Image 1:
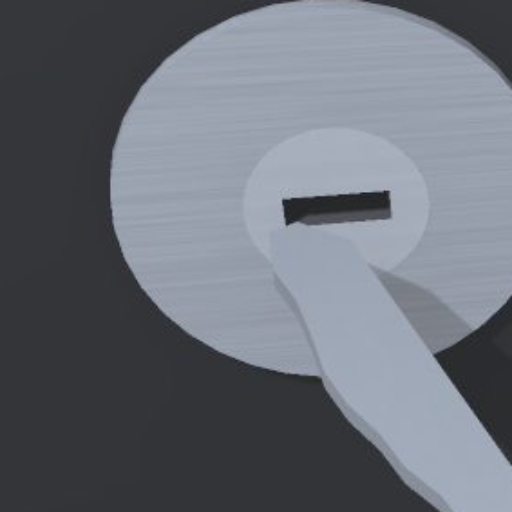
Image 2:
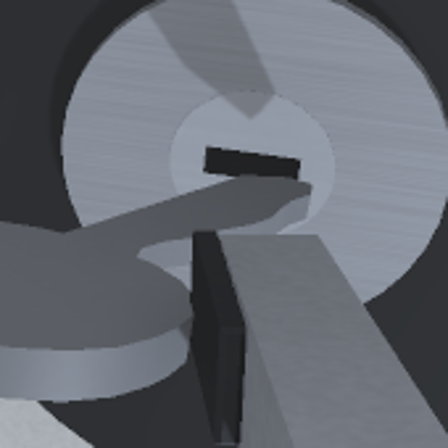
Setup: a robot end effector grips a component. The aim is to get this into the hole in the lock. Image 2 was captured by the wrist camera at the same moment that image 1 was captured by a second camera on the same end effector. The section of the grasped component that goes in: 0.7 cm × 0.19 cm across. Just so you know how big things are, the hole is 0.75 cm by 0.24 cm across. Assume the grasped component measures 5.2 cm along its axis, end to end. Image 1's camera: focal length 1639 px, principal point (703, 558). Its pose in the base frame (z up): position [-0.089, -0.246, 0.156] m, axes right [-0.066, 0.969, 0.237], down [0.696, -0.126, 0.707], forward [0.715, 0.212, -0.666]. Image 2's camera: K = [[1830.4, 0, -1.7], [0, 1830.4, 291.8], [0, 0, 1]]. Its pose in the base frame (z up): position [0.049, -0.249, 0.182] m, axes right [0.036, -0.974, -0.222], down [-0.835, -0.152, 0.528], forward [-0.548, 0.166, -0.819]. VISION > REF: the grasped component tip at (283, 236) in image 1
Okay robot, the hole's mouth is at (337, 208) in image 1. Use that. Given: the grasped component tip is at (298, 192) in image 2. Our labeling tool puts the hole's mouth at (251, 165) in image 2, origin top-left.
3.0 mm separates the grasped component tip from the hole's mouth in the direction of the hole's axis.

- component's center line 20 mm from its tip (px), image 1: (430, 448)
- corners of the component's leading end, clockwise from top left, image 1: (269, 232), (296, 221), (298, 240), (270, 251)
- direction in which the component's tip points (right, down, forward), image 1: [-0.57, -0.76, 0.33]
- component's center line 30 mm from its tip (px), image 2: (96, 265)
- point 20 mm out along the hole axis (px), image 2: (220, 300)
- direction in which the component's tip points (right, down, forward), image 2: [0.56, -0.20, 0.80]
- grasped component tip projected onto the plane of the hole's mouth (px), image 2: (301, 174)
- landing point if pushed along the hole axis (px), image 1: (281, 211)
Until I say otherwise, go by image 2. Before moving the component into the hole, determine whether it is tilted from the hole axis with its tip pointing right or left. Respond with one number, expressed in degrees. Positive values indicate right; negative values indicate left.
23.4
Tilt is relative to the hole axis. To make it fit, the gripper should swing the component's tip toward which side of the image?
Left
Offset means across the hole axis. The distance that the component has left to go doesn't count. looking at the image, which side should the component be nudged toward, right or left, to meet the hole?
left
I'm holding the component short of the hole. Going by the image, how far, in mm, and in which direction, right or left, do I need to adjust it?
3.9 mm, left
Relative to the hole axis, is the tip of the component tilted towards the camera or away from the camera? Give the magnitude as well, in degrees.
away, 14.6°
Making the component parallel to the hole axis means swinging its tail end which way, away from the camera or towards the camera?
away
